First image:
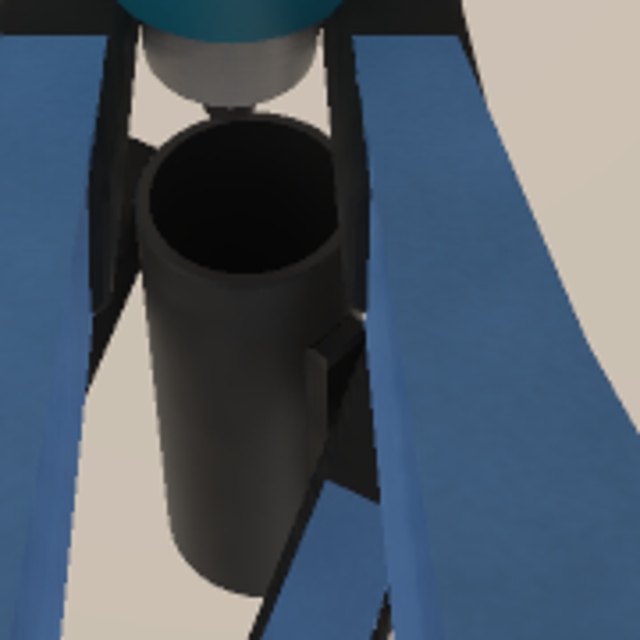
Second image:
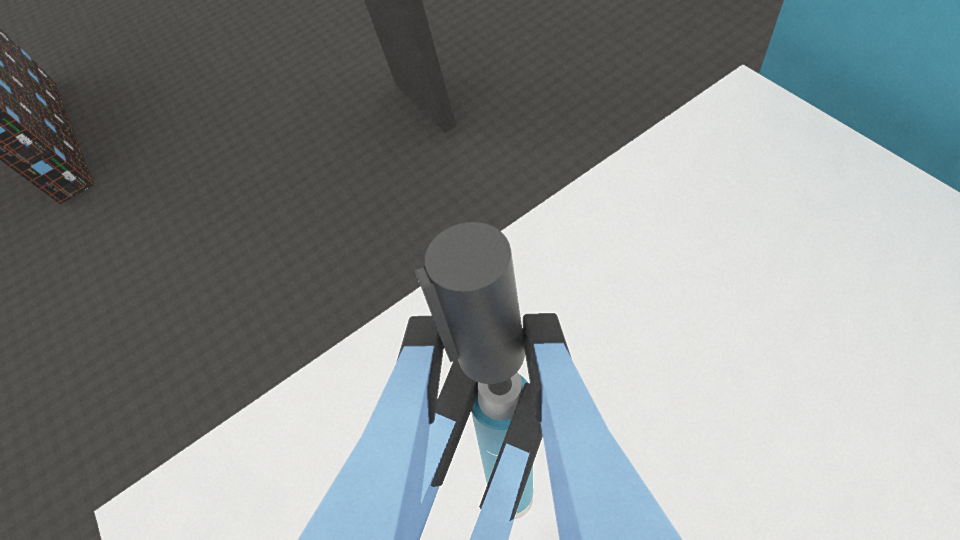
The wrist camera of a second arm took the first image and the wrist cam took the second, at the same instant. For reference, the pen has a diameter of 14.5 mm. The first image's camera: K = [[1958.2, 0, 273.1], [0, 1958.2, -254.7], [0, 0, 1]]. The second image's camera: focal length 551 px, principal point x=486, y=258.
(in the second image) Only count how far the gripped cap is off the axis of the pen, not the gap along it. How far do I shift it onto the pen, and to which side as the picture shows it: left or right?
1 mm to the right
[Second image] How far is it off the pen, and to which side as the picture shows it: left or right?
1 mm to the left
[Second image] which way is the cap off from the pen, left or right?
left
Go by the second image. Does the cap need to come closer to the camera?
Yes.
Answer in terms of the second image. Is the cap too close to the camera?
No.
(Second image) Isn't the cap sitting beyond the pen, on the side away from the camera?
Yes
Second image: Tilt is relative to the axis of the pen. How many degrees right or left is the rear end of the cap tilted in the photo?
3.4° left.
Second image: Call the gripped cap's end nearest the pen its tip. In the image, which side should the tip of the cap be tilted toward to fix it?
Left
